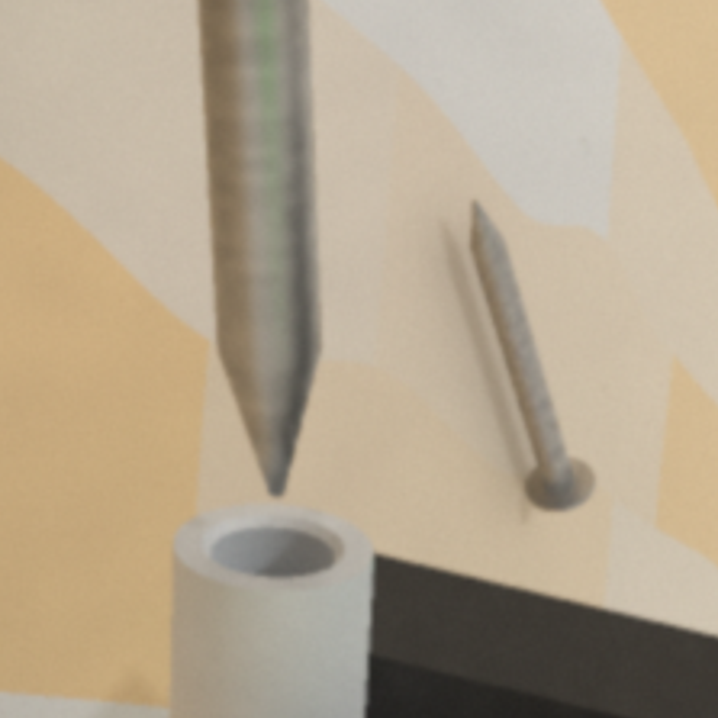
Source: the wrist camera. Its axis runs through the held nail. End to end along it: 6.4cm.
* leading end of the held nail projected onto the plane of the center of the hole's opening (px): (274, 544)
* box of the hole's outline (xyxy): [210, 518, 335, 573]

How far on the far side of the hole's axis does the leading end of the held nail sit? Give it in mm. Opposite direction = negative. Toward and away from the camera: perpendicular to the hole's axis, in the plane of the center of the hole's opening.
+0.1

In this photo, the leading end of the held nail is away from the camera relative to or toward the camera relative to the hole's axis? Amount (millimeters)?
away, 0.1 mm
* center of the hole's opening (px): (273, 544)
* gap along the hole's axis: 3.0 mm
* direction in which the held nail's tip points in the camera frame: [0.06, 0.96, 0.27]

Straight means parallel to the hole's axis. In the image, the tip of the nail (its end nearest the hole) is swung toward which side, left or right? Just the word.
right

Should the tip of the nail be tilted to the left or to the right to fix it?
The tip should be tilted to the left.
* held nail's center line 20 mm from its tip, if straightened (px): (291, 133)
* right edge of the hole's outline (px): (335, 548)
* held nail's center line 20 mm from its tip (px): (259, 134)
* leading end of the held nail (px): (276, 494)
